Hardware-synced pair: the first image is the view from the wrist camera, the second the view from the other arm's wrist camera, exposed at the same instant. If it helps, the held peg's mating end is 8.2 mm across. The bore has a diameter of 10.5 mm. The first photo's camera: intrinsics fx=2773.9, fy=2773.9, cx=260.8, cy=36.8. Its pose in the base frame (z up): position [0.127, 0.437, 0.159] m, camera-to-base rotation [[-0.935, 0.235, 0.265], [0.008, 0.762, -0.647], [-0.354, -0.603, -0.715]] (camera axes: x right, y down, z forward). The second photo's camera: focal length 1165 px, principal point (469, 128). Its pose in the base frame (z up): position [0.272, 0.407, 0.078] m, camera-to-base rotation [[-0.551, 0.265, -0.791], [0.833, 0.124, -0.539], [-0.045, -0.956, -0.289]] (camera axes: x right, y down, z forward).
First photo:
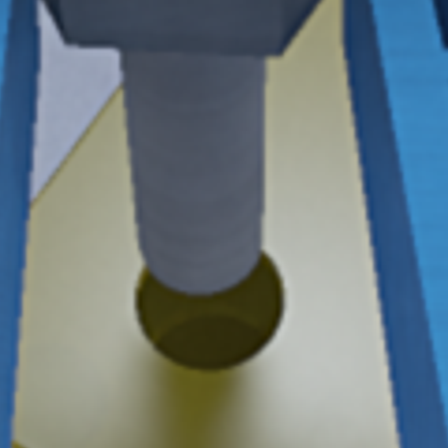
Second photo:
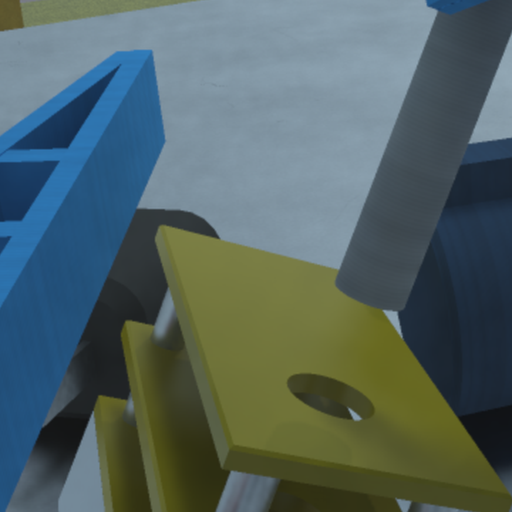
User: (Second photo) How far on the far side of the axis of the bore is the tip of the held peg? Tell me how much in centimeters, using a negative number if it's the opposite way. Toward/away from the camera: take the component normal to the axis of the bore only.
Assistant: -0.1

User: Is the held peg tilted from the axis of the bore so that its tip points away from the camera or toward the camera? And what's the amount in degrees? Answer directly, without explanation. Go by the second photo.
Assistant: 0°

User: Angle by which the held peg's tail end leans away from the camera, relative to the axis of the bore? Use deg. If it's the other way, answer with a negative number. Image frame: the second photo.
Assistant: 0

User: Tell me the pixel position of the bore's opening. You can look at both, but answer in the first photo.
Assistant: (210, 298)

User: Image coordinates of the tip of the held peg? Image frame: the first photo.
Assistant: (200, 233)

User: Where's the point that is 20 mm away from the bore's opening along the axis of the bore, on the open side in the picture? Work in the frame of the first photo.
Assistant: (205, 187)

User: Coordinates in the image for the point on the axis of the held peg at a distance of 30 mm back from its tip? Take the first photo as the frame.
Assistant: (191, 32)

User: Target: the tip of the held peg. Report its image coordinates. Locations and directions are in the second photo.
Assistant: (369, 294)

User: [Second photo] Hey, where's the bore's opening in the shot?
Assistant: (331, 396)

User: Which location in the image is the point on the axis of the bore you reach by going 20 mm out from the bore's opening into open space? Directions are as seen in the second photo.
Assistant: (394, 233)

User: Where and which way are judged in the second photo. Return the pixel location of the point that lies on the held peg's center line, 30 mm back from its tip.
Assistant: (467, 40)

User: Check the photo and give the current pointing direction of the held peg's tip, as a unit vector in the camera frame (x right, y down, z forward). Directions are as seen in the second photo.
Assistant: [-0.36, 0.92, 0.13]

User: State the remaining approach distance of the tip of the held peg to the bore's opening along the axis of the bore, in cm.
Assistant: 1.3 cm

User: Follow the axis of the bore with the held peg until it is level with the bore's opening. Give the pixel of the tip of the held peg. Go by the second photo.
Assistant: (329, 397)

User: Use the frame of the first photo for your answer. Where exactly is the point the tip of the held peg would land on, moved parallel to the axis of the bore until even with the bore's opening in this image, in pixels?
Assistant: (203, 301)
